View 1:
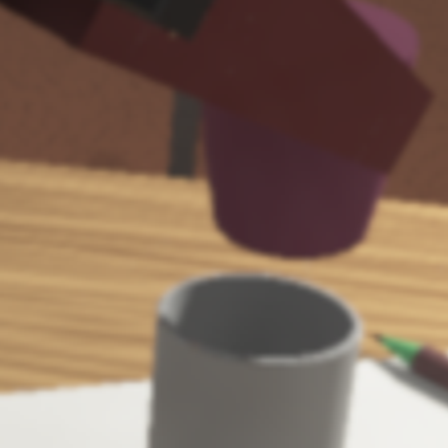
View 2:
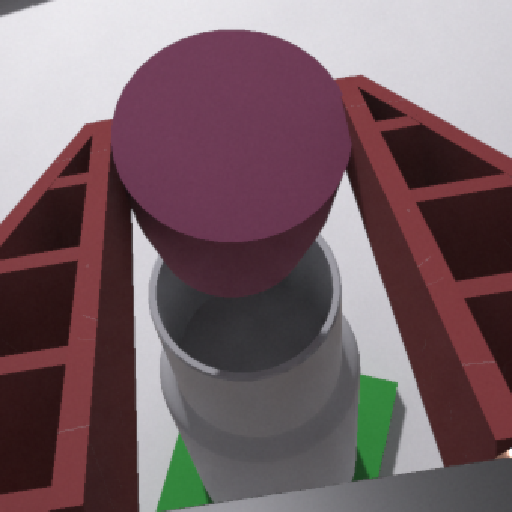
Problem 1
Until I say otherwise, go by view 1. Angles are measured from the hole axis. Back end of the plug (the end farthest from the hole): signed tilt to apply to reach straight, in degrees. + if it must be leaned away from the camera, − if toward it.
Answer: 6.5°
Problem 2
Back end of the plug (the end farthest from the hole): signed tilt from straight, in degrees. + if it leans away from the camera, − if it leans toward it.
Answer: -6.5°
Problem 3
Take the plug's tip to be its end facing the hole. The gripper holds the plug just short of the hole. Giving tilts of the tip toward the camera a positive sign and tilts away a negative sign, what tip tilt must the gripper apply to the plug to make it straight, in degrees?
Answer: +6.5°
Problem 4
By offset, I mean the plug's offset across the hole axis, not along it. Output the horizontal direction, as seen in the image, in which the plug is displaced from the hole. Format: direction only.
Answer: right
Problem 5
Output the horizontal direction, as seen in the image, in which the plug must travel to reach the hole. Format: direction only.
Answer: left
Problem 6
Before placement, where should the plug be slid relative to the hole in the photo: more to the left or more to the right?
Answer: It should be slid more to the left.
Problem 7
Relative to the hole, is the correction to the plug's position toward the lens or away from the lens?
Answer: Toward the lens
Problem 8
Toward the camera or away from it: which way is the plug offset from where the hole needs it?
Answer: Away
